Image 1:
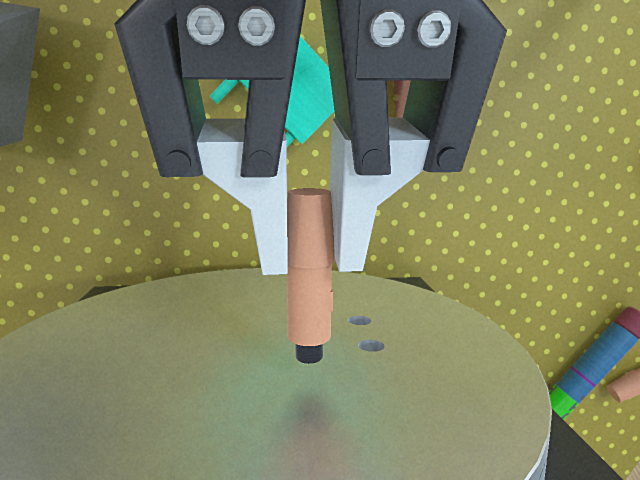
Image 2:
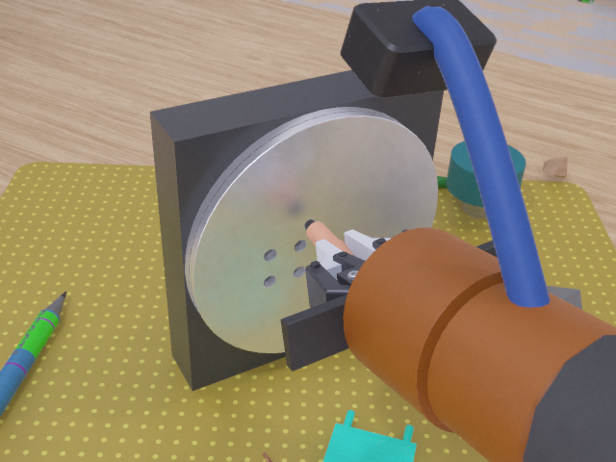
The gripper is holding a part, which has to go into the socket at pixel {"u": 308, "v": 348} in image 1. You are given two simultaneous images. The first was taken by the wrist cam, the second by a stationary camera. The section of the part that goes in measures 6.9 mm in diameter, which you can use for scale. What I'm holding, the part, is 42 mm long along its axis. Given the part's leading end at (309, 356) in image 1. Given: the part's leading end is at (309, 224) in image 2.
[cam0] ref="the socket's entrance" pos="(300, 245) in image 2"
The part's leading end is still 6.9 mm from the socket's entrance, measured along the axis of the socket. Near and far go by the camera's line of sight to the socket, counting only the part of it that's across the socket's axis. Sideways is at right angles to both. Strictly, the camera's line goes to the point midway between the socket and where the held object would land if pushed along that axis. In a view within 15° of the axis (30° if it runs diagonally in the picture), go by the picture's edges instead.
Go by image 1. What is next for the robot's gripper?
Swing the part's tail end 2 deg away from the viewer, pivoting on its tip. Move the part 19 mm away from the viewer. Then push it straight in.
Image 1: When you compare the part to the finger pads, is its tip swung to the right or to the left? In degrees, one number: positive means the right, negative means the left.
0
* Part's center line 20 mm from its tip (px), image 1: (309, 281)
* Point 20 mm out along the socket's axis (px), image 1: (308, 283)
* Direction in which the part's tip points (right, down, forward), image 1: [0.00, 0.97, 0.26]
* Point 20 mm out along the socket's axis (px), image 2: (318, 266)
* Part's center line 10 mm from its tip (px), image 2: (319, 234)
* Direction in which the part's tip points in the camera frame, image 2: [-0.49, -0.51, 0.71]
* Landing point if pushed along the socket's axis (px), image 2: (303, 217)
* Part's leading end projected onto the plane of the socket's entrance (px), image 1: (309, 381)
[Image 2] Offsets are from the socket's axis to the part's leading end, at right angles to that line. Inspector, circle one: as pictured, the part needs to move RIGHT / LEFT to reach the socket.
Left
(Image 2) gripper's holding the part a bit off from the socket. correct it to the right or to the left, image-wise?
to the left
